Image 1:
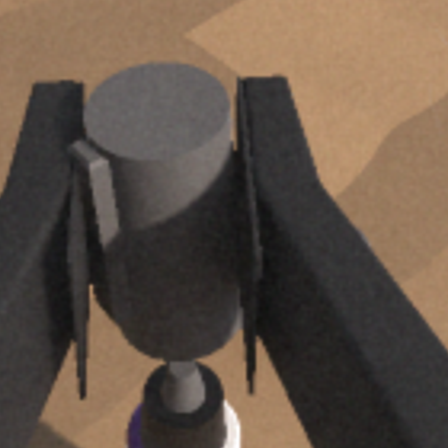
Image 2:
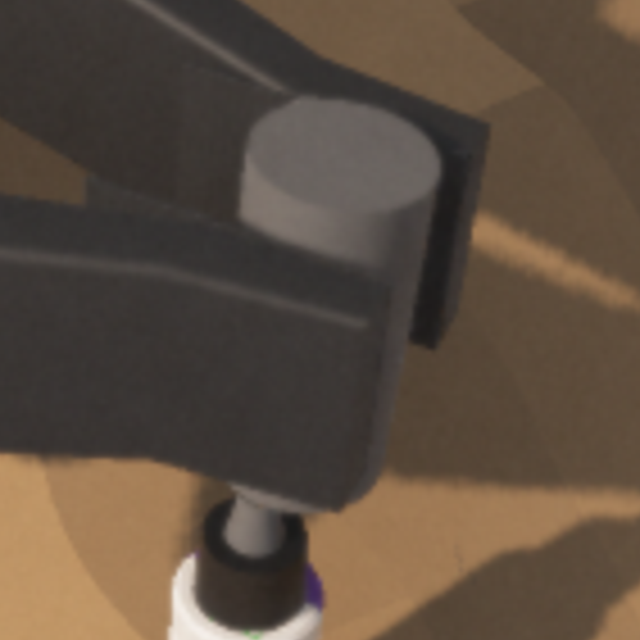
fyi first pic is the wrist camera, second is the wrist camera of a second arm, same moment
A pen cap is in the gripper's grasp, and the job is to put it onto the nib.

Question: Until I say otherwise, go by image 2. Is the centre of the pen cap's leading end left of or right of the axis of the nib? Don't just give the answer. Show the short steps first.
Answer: Leading end at (297, 456), nib at (258, 494)
Gap along the axis ≈ 7.1 mm
Pushed straight on, it lands at (291, 505)
Its miss has a component of 34.0 px right
Scale that way ≈ 9.92 px/mm
Offset = 34.0 / 9.92 = 3.4 mm
=> right
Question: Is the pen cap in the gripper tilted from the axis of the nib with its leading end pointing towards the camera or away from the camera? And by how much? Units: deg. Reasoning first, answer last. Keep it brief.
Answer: If it were straight, the pen cap would be seen about 45° from end-on
It's seen about 48° from end-on
Its tail end leans 48 - 45 = 3° away from the camera, so its leading end points towards the camera
=> 3° towards
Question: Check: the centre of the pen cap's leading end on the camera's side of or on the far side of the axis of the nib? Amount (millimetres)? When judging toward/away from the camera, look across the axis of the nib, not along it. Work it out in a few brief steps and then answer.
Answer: Image 2: leading end at (297, 456), nib at (258, 494)
Image 1: leading end at (180, 310), nib at (182, 366)
Let g be the gap along the axis, d the offset away from image 2's camera, and s the offset to the right in image 2
s ≈ 3.4 mm
In image 2 it looks 4.1 mm out along the axis: 0.69 g + 0.73 d - 0.01 s = 4.1
In image 1 it looks -0.2 mm across the axis (right is positive): -0.94 d - 0.35 s = -0.2
Solving: g = 7.1 mm, d = -1.1 mm
=> 1.1 mm to the camera's side
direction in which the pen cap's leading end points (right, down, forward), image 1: [0.08, 0.81, 0.58]
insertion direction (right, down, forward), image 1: [0.01, 0.81, 0.59]
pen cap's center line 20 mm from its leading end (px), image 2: (322, 294)
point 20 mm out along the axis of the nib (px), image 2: (272, 348)
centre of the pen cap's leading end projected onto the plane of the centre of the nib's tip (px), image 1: (181, 344)
